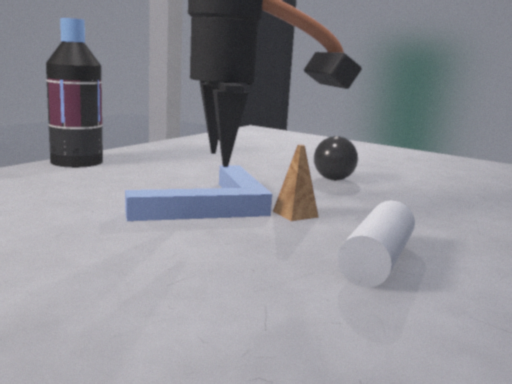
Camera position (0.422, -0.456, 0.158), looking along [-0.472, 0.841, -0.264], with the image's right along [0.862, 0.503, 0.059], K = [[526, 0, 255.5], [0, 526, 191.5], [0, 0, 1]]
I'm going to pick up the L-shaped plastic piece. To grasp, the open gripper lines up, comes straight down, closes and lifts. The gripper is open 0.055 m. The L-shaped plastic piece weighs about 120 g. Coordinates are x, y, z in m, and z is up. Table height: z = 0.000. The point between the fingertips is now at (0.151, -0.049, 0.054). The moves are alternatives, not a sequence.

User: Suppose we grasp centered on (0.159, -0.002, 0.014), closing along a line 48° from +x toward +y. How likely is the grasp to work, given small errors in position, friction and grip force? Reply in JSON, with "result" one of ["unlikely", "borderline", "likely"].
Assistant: {"result": "likely"}

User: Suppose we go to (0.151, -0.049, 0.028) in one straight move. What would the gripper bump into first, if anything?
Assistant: Nothing

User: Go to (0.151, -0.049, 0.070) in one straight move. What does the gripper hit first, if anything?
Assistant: Nothing

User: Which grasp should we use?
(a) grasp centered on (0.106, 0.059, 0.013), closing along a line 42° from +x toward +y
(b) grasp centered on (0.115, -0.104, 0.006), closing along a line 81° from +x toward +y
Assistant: (a)

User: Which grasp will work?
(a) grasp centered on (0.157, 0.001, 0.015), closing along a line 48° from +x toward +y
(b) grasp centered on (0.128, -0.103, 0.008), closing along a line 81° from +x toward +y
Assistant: (a)

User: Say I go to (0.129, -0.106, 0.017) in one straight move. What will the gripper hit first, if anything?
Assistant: The L-shaped plastic piece

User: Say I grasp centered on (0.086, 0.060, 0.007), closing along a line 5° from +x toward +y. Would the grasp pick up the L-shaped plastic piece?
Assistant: No

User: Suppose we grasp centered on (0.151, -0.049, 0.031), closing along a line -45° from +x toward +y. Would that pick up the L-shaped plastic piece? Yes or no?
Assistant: No

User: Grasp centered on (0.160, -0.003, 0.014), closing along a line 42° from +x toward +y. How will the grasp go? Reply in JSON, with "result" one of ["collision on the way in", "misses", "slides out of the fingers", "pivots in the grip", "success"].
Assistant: {"result": "success"}

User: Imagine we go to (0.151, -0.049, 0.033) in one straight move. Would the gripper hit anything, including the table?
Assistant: No

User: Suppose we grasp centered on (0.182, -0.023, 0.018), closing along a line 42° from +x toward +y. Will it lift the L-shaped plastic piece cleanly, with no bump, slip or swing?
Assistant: No
